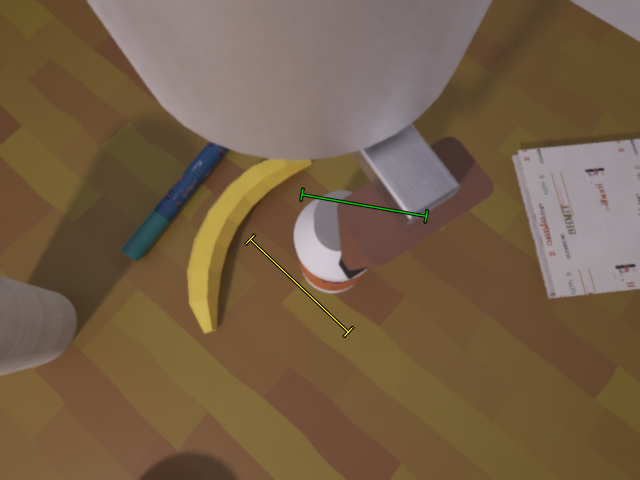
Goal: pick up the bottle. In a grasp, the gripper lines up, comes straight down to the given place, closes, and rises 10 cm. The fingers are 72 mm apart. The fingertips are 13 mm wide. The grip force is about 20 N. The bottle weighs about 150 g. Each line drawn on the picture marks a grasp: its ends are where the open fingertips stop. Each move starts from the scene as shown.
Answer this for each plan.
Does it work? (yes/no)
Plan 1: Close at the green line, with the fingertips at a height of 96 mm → no
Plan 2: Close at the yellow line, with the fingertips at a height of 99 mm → no
